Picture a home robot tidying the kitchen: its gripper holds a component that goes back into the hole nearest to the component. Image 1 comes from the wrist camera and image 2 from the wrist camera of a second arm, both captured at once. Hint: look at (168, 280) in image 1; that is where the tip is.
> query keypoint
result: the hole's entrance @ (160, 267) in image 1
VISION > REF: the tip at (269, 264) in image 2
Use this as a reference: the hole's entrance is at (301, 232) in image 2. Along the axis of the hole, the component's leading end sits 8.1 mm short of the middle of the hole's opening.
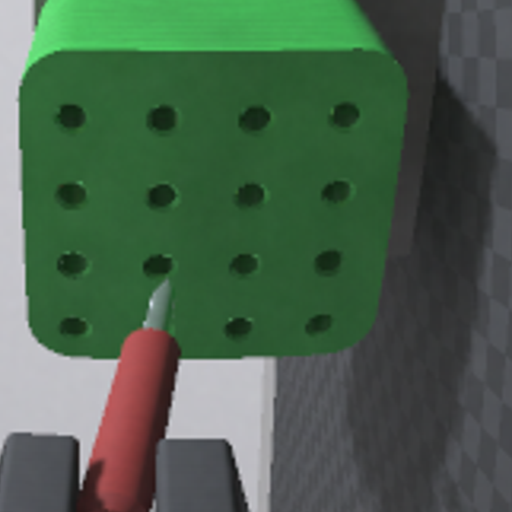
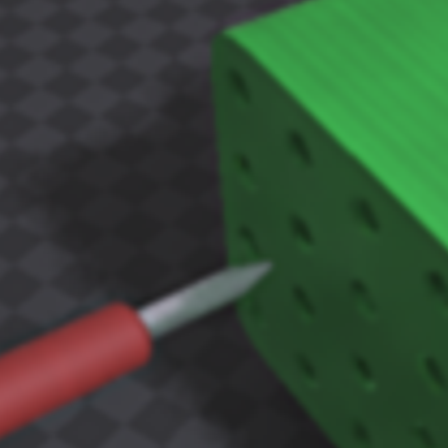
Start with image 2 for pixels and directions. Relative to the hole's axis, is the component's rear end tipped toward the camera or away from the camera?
Toward
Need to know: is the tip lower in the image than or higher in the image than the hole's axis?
Lower
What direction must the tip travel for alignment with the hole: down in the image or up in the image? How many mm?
2.8 mm up
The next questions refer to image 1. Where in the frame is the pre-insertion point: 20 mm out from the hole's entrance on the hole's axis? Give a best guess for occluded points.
(161, 320)
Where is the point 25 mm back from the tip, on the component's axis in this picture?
(154, 338)
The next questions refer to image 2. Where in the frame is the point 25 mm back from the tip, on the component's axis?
(152, 322)
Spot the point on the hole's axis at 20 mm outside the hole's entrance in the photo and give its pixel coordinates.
(203, 277)
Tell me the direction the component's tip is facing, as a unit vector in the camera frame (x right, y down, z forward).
[0.70, -0.39, 0.60]
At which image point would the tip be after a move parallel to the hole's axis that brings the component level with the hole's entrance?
(308, 246)
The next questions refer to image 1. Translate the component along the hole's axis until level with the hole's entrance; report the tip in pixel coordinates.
(167, 259)
